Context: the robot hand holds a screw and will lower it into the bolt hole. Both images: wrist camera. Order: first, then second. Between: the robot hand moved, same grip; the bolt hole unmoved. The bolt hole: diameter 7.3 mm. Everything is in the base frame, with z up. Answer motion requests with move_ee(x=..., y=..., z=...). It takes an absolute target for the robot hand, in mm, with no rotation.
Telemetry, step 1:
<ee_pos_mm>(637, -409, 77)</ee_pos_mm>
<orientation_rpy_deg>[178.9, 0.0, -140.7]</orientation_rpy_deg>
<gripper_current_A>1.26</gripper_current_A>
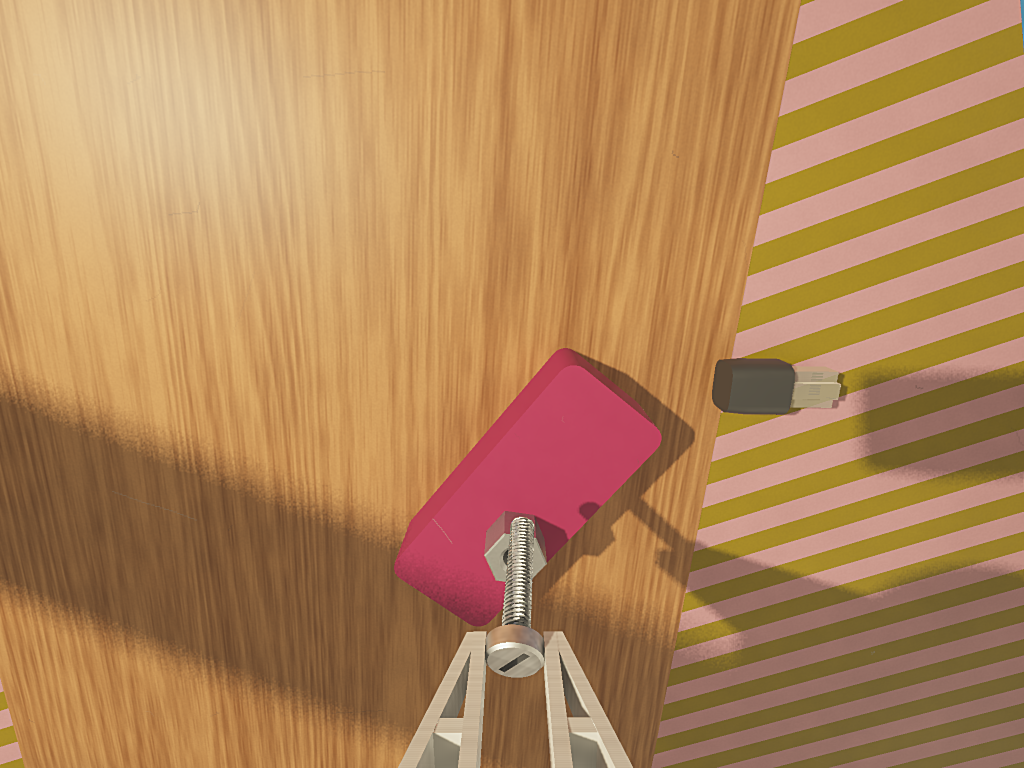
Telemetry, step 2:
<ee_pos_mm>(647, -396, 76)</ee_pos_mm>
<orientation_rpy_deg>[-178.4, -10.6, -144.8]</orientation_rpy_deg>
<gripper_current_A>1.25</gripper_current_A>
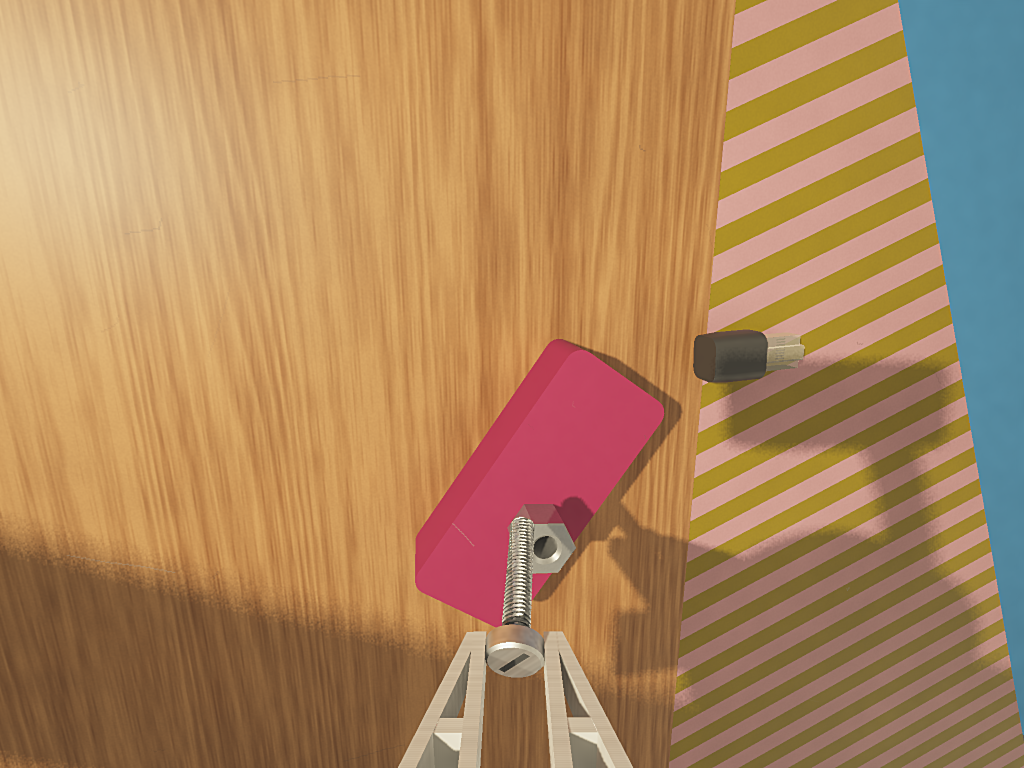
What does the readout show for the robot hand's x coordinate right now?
647
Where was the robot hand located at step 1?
(637, -409, 77)
